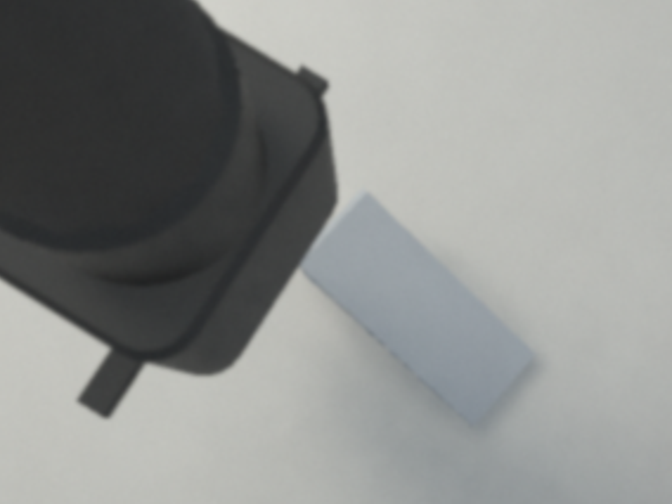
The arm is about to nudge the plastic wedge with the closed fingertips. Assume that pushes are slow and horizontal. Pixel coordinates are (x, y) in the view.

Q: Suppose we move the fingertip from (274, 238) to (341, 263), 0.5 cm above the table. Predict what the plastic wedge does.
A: It slides along with almost no turn.
